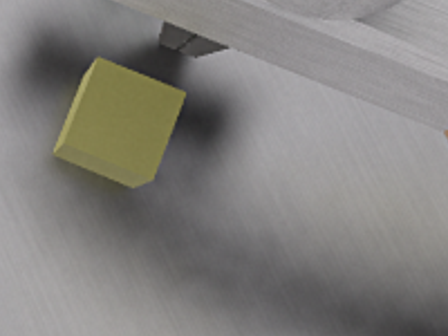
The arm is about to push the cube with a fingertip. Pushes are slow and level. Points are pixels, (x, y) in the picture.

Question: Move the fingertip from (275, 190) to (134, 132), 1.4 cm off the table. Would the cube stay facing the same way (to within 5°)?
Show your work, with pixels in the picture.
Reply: In the picture, it goes mostly left.
The center of mass is at (116, 125).
The push's line passes through the center of mass.
Pushing left, through the center of mass, slides it with almost no turn.
Answer: Yes
